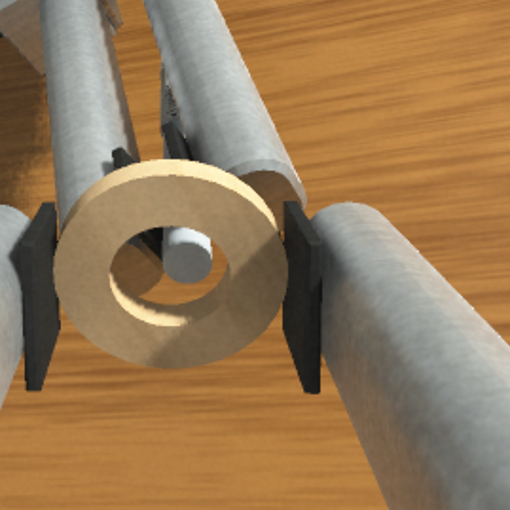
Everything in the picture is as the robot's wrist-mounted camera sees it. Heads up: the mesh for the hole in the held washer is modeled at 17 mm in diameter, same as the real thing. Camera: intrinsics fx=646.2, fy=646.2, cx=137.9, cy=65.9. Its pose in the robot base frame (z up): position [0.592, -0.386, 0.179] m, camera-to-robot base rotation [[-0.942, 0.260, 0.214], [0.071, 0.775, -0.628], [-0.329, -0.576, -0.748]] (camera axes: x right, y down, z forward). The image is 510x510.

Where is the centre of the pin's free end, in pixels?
(187, 263)
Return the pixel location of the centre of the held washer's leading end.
(169, 257)
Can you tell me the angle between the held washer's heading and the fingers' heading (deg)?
14°
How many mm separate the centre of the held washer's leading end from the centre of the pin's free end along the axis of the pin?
1.5 mm
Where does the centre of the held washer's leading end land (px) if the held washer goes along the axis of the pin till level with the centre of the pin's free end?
(169, 251)
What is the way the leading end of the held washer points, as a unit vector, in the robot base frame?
[0.08, -0.86, -0.51]
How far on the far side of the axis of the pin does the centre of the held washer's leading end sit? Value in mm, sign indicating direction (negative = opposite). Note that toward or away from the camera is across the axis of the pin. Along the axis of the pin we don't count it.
-2.3
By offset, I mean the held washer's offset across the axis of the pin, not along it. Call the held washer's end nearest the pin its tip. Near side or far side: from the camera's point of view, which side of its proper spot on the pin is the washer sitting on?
Near side
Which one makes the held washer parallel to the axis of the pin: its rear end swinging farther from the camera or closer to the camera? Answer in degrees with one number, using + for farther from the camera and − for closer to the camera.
+1
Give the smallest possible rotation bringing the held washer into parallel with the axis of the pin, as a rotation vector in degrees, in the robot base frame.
[-1, 0, 0]
